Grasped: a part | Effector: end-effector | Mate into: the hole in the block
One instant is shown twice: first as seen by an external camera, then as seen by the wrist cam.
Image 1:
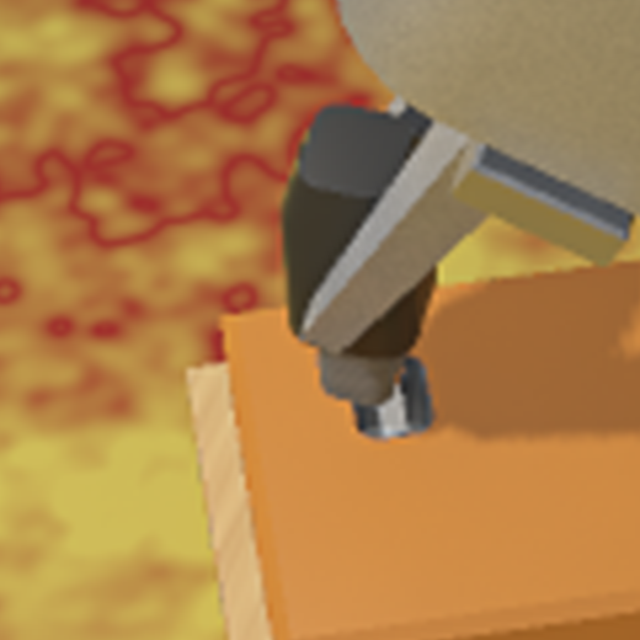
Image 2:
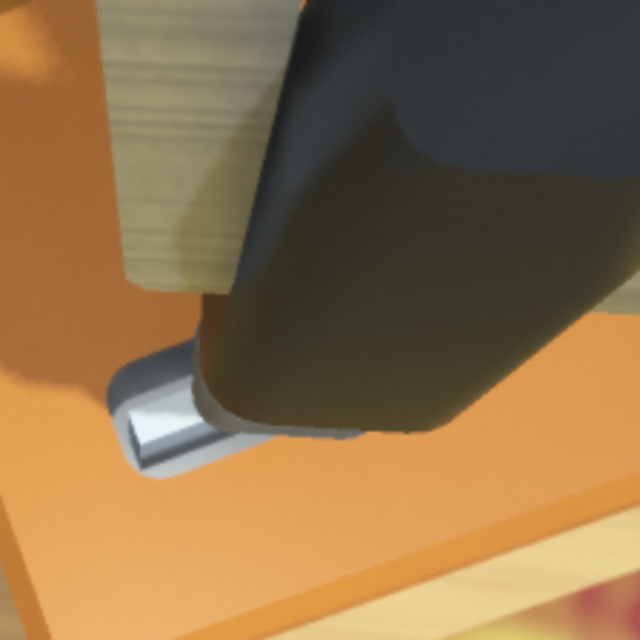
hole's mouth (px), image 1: (390, 396)
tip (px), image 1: (366, 359)
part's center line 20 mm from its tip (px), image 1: (360, 251)
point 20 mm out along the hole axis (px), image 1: (378, 268)
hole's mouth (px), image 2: (198, 401)
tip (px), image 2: (287, 371)
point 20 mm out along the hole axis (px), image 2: (211, 319)
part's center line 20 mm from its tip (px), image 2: (390, 238)
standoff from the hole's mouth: 1.12 cm
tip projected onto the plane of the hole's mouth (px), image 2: (271, 411)
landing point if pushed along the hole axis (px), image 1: (373, 429)
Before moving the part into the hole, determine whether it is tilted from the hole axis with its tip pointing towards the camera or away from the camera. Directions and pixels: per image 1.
away
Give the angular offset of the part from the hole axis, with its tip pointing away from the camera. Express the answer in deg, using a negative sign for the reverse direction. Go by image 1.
9
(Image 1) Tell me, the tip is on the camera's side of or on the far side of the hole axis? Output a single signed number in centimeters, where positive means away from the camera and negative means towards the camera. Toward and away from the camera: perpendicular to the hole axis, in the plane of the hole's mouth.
-0.44
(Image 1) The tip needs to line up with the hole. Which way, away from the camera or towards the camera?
away
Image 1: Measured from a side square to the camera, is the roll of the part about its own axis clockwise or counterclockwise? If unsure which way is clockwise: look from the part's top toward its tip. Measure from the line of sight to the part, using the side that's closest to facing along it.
clockwise
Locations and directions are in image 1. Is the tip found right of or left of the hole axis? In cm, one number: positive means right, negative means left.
-0.21
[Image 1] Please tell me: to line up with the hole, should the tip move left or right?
right
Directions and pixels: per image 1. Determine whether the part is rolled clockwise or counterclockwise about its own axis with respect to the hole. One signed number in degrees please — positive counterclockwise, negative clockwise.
-23
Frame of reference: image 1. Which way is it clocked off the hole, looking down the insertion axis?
Clockwise
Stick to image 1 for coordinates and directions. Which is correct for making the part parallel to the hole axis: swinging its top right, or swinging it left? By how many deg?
1 deg left
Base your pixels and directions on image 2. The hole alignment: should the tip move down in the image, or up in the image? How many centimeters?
0.08 cm up
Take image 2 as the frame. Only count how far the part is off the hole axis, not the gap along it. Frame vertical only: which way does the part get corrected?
Toward the top
